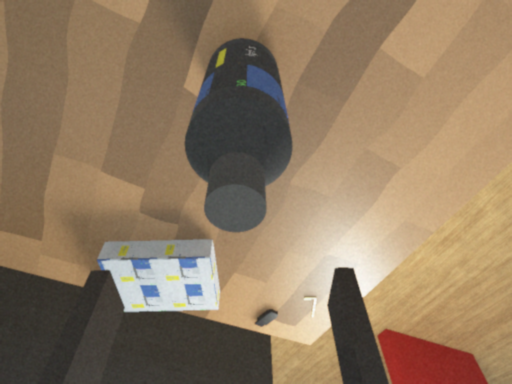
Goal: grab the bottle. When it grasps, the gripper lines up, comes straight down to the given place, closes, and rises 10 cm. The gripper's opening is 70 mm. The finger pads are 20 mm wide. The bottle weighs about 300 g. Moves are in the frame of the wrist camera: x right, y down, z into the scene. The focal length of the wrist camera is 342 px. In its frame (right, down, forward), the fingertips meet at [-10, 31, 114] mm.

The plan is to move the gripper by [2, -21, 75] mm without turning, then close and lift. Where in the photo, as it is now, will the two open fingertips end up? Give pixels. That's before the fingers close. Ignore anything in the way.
[178, 210] and [304, 209]

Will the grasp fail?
Yes
